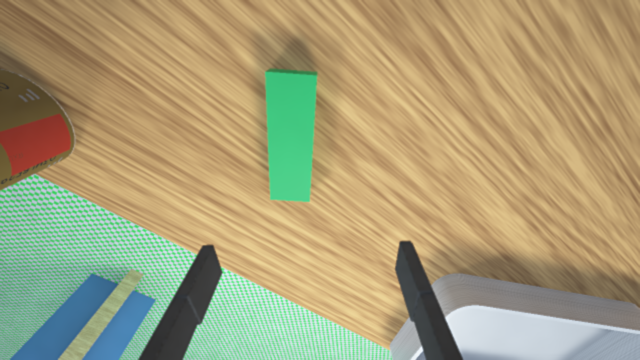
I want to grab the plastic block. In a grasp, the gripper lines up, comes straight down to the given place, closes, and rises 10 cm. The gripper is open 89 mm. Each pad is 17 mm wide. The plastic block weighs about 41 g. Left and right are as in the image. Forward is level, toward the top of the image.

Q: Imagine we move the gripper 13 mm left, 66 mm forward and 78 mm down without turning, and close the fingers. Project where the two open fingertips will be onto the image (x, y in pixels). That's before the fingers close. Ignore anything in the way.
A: [220, 92] and [359, 87]

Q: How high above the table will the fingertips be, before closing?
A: 7 mm

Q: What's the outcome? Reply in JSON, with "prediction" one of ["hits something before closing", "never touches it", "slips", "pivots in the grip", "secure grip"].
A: {"prediction": "secure grip"}

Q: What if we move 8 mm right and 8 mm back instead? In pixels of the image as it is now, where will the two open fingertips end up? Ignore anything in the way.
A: [238, 269] and [410, 266]

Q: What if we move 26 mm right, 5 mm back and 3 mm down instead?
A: [271, 261] and [443, 258]

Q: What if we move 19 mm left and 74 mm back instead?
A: [213, 338] and [349, 336]

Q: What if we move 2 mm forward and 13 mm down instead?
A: [226, 237] and [391, 233]

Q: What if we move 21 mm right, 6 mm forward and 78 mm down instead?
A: [281, 173] and [399, 170]
